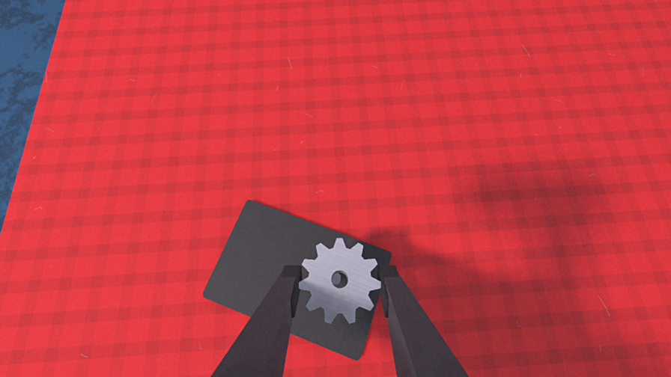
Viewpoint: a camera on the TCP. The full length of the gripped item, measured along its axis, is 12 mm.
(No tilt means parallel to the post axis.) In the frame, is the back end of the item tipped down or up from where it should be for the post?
up
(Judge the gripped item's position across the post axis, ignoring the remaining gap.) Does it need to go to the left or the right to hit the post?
left
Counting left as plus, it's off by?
-2.4 mm
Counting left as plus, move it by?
2.4 mm
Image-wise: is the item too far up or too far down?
Too far down
